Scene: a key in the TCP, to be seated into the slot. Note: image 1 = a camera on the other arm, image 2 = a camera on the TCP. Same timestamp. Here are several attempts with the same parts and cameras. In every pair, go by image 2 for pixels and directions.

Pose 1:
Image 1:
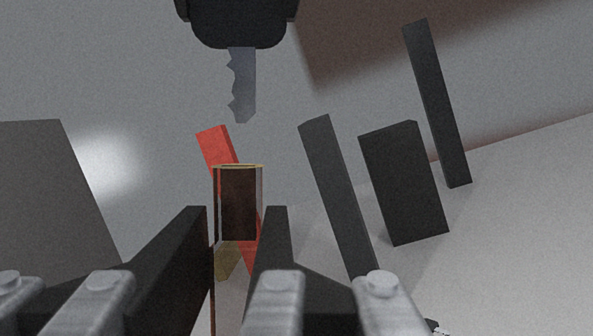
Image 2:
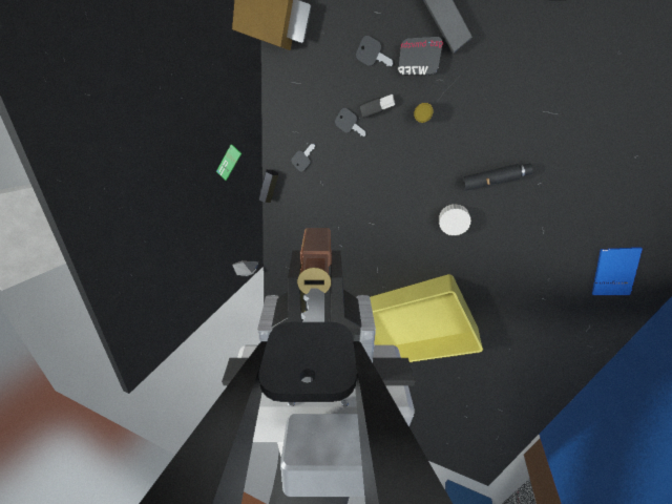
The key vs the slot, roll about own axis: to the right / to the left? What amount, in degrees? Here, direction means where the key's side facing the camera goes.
0 degrees
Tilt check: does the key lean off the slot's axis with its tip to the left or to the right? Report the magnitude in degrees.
0 degrees
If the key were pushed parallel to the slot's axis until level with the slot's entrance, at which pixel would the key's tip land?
(315, 275)
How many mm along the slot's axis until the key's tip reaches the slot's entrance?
11.0 mm

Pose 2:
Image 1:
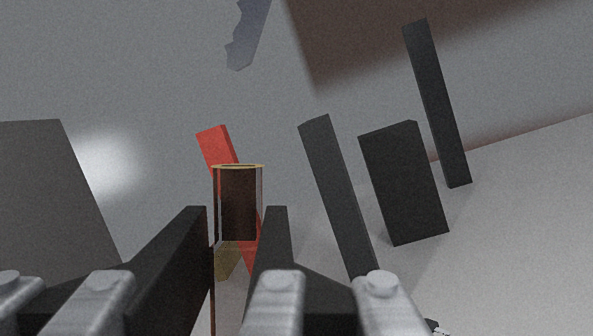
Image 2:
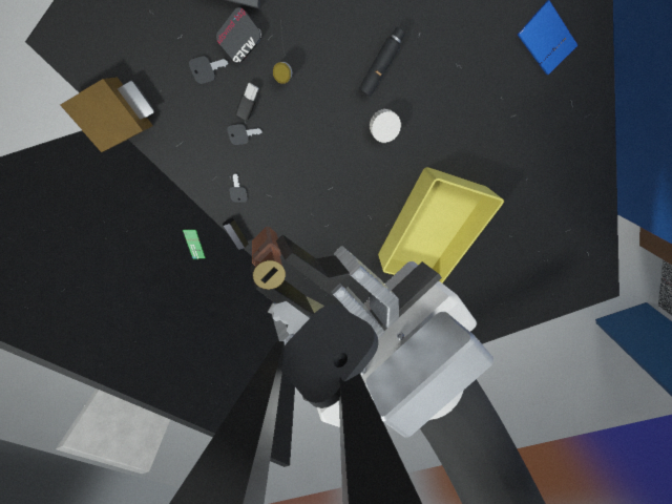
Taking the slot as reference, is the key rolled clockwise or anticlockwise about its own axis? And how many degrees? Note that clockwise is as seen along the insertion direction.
12 degrees clockwise
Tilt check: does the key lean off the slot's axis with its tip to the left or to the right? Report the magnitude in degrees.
22 degrees left
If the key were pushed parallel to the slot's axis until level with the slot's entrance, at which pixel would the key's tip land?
(271, 278)
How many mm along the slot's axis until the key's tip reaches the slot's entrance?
24.1 mm

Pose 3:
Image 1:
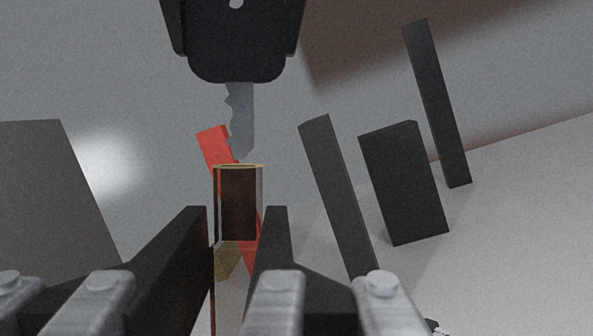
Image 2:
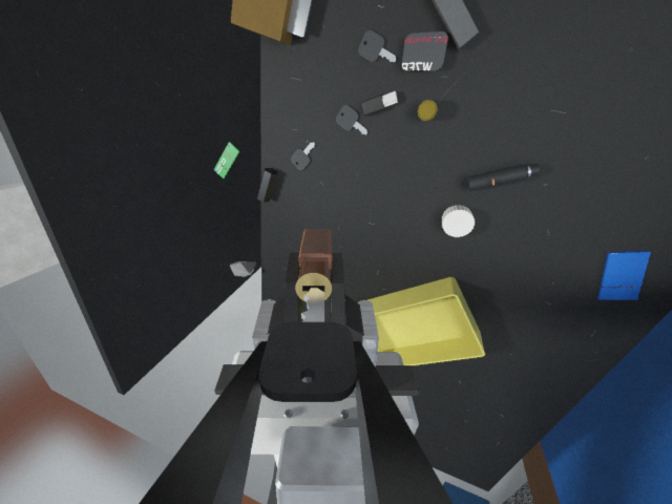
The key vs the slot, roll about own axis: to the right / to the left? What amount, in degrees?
0 degrees
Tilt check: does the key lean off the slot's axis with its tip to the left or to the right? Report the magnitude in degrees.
0 degrees
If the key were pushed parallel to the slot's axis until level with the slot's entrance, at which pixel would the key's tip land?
(314, 287)
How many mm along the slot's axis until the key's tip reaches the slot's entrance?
1.7 mm

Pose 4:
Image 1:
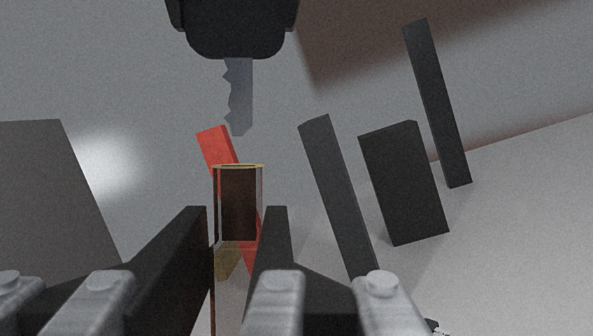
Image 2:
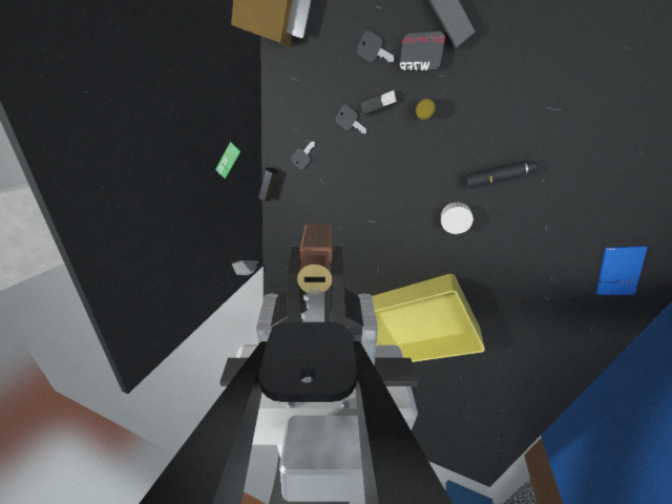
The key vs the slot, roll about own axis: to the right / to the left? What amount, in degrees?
0 degrees
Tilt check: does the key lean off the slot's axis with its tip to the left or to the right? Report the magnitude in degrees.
0 degrees
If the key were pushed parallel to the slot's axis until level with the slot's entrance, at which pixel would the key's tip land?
(314, 279)
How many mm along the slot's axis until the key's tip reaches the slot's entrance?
7.7 mm

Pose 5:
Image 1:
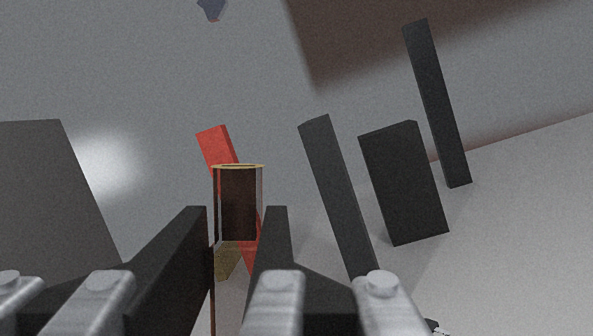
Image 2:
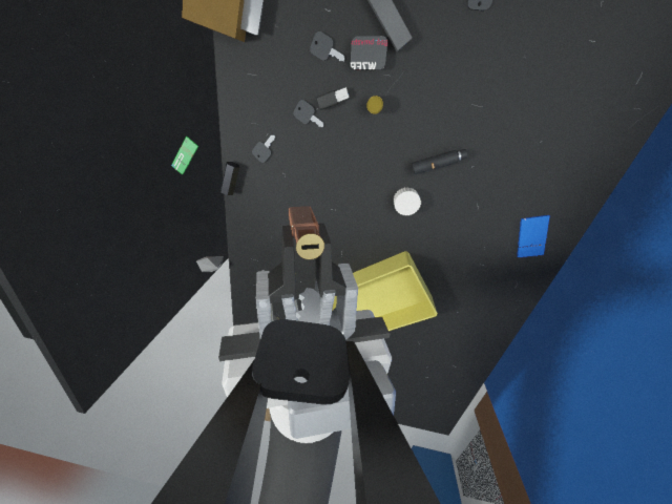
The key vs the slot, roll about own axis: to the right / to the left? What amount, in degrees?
10 degrees right
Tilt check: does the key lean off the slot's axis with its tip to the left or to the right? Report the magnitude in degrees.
10 degrees right
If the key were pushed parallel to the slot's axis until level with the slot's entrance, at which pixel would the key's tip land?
(300, 248)
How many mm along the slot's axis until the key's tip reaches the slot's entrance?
36.2 mm
